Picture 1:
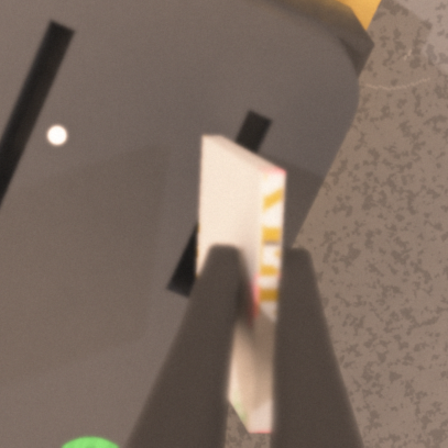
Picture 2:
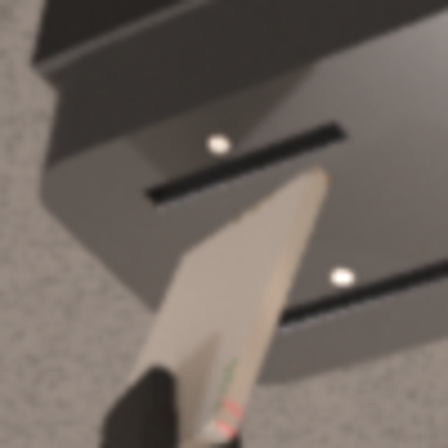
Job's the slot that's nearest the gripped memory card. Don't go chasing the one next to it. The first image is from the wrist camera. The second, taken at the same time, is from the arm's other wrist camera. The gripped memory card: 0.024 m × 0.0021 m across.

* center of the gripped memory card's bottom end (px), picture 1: (207, 237)
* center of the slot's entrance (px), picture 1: (218, 206)
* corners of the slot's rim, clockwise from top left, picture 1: (249, 110), (273, 121), (188, 299), (165, 289)
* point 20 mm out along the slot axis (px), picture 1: (208, 255)
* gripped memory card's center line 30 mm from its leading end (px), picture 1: (262, 298)
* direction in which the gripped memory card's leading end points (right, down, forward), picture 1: [-0.20, -0.11, 0.97]
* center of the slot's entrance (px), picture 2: (242, 167)
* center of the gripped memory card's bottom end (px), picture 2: (254, 217)
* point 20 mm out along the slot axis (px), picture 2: (230, 320)
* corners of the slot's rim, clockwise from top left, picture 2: (140, 193), (334, 122), (349, 139), (156, 209)
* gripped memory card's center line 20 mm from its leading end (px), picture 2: (192, 366)
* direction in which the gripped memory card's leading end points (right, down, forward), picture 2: [0.35, -0.61, 0.71]
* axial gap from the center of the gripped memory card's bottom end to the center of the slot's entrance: 7.6 mm
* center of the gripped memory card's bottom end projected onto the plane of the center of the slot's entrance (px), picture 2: (258, 162)
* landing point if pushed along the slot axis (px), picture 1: (211, 220)

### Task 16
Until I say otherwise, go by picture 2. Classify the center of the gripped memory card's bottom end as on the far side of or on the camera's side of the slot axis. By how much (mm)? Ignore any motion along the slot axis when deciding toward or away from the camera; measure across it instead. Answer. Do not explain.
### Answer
camera's side, 1.0 mm

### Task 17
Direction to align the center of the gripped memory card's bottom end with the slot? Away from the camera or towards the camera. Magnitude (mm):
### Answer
away, 1.0 mm

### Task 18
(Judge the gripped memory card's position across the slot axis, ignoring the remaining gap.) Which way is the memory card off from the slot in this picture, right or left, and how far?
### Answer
Right, 1.7 mm

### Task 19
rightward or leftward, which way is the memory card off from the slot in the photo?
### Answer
rightward

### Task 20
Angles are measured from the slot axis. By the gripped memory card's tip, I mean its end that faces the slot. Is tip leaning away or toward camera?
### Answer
away

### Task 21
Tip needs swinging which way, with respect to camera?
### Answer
Toward the camera.

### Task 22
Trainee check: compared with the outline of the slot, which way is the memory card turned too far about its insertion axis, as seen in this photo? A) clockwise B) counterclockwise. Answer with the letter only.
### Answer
B

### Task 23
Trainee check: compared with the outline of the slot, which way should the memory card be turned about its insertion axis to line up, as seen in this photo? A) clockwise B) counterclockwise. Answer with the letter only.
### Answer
A

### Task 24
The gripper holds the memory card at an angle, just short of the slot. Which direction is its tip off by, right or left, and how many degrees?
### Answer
Right, 14.2 degrees
